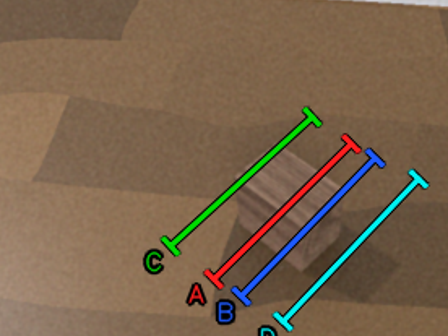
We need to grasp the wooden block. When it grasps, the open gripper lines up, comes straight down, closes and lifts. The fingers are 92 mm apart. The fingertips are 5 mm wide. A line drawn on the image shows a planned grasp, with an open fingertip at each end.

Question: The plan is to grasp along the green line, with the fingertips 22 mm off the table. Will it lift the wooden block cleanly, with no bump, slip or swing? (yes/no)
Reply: no
